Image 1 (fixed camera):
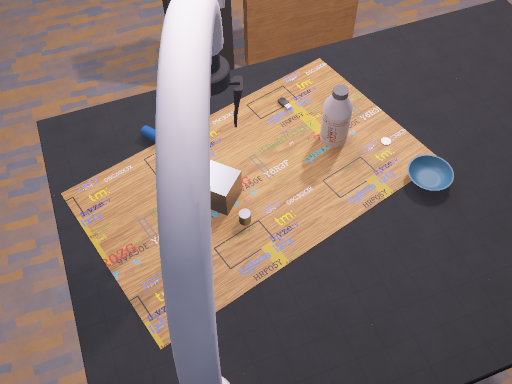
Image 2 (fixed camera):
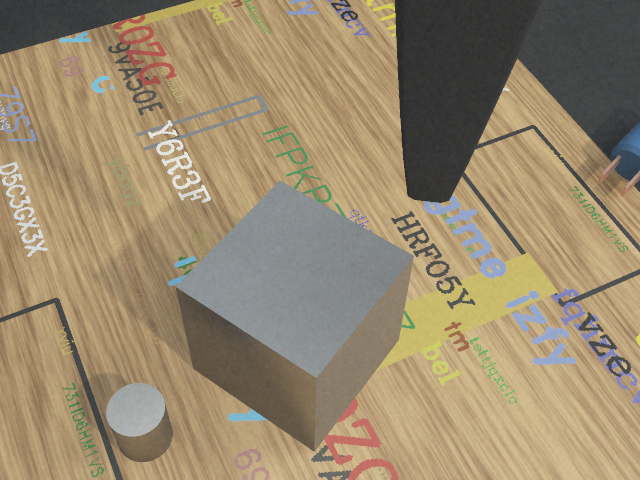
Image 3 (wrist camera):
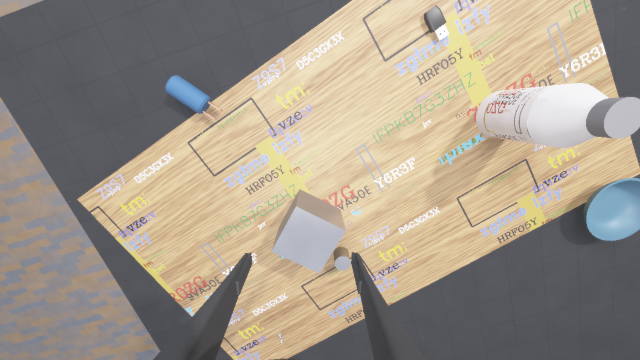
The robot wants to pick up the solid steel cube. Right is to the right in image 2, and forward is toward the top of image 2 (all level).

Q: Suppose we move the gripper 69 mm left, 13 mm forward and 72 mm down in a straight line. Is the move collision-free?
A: Yes.
